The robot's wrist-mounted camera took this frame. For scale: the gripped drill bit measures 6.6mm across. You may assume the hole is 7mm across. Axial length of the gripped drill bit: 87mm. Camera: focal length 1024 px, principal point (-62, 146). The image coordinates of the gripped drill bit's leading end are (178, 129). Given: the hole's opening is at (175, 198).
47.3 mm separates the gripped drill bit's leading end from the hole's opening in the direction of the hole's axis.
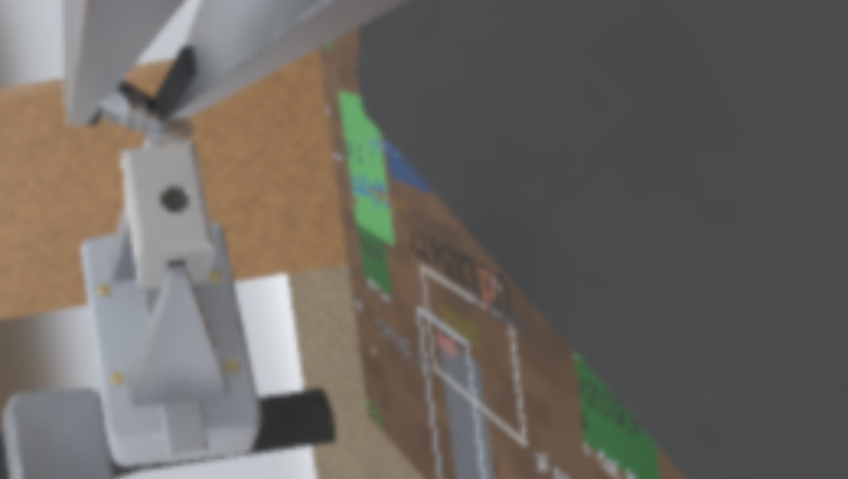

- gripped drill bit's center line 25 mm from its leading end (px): (164, 123)
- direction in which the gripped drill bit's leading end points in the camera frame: [0.33, 0.03, 0.94]
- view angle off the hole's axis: 18°
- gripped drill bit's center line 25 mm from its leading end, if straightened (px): (181, 82)
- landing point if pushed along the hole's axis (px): (174, 196)
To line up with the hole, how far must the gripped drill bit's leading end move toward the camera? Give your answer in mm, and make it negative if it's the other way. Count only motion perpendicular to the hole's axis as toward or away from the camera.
0.6
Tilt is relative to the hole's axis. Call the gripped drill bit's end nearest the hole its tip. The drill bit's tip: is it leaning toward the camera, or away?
away
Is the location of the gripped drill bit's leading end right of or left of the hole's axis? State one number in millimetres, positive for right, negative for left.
-0.3
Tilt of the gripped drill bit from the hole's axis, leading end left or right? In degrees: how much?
right, 6°
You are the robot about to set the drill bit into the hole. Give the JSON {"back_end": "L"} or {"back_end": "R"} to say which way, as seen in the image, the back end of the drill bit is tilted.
{"back_end": "L"}
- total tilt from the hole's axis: 20°
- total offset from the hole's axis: 0.6 mm
